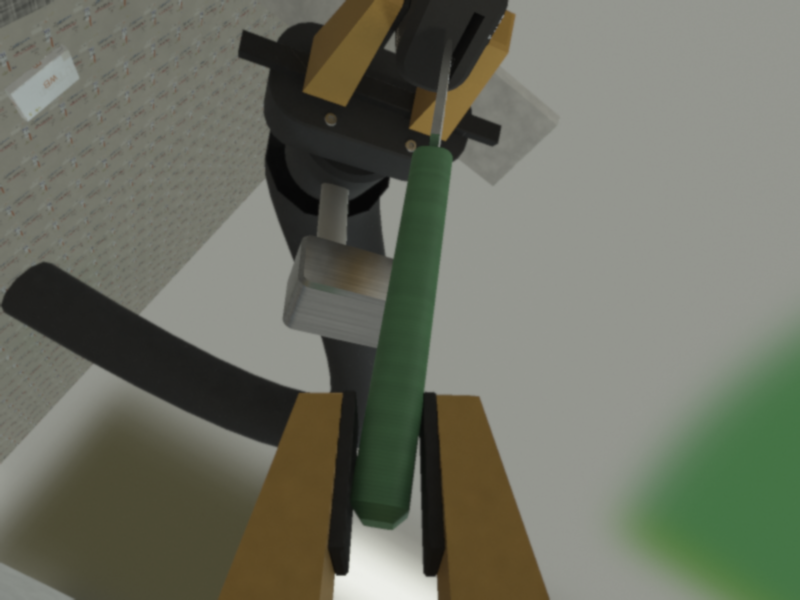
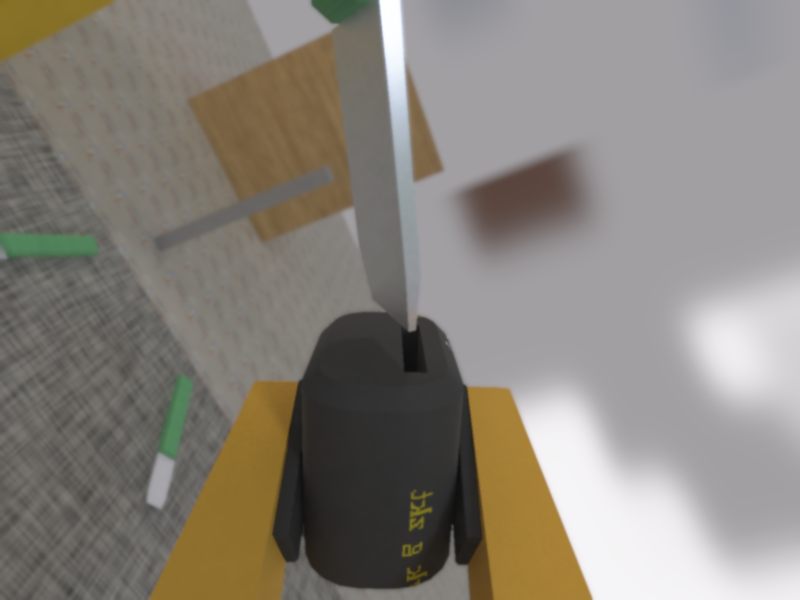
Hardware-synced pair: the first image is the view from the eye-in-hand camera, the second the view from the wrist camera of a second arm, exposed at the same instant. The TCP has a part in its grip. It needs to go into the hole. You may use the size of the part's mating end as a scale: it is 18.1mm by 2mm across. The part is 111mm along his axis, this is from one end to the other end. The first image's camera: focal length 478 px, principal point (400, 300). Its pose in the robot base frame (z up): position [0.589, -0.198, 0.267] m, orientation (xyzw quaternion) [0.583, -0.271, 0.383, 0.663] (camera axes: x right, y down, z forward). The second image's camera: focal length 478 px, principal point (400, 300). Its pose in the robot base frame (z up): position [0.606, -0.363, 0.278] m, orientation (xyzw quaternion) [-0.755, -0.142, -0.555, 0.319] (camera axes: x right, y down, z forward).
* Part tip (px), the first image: (447, 65)
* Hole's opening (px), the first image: (461, 48)
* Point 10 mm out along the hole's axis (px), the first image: (464, 70)
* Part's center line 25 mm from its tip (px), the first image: (437, 129)
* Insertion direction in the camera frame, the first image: [-0.01, -0.85, 0.53]
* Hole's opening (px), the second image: (412, 345)
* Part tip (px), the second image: (392, 313)
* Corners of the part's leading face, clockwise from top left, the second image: (372, 299), (378, 298), (415, 330), (408, 331)
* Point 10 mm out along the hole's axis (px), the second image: (415, 281)
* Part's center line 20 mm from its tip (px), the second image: (376, 169)
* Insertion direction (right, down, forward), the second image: [-0.04, 0.96, 0.27]
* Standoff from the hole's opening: 5.8 mm
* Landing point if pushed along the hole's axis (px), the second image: (390, 351)
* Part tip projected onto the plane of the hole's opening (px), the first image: (445, 52)

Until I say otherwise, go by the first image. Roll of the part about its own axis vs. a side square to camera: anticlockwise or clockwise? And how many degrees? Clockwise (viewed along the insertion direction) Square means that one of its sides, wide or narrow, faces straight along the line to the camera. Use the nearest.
Anticlockwise, 2 deg

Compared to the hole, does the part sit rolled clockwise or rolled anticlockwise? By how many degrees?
Anticlockwise, 22 deg

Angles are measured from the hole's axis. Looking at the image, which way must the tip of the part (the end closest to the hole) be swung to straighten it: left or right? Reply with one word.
left

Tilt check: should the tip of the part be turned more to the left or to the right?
left

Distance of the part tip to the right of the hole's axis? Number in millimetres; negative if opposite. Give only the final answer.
-4.2

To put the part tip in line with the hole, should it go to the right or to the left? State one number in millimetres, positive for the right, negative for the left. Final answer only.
4.2

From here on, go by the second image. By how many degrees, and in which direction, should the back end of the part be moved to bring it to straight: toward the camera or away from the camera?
5°, away from the camera

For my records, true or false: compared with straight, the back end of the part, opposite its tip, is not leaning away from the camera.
True
